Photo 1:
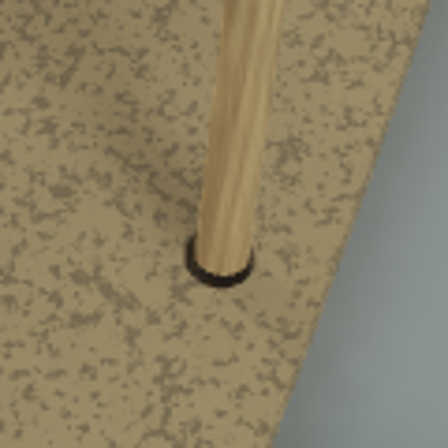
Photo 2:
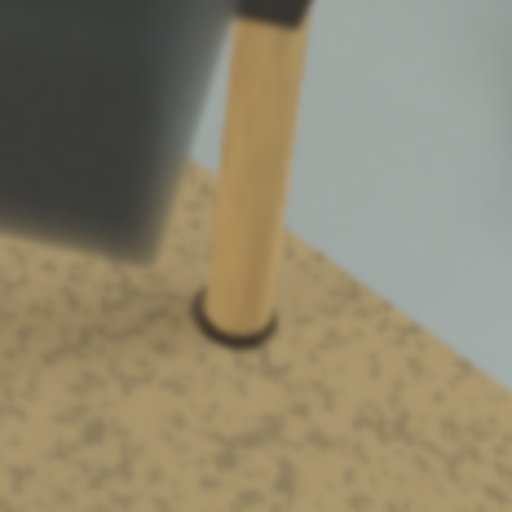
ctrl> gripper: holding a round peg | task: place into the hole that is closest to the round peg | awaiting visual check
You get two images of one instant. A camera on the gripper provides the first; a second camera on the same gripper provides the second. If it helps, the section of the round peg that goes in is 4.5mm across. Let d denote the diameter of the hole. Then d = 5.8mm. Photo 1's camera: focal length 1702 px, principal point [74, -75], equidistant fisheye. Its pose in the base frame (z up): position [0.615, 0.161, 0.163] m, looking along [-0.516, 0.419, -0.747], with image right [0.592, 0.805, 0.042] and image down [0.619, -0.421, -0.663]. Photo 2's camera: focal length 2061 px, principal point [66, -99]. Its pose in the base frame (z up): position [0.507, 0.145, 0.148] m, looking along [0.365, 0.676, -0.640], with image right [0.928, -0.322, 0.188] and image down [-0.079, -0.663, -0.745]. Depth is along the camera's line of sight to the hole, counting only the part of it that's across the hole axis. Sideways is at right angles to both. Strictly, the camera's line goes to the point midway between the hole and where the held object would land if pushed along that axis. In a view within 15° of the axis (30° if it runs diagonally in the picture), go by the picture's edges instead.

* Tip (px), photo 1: [222, 254]
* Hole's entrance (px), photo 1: [219, 256]
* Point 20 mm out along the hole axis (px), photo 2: [312, 114]
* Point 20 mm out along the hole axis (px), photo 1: [248, 120]
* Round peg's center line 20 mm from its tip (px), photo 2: [263, 96]
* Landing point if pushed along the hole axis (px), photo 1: [221, 257]
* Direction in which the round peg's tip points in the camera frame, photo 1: [-0.02, 0.78, 0.63]
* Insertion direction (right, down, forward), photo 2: [-0.19, 0.74, 0.64]
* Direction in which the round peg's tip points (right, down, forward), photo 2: [-0.02, 0.78, 0.63]
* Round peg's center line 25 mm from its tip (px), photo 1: [250, 34]
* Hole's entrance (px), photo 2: [234, 314]
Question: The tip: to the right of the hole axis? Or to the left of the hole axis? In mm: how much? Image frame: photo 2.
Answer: Right, 0.1 mm
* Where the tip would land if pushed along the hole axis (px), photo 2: [236, 312]
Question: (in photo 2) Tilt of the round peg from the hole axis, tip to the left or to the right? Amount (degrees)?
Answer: Right, 10 degrees
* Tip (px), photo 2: [238, 308]
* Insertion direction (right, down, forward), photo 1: [-0.04, 0.66, 0.75]
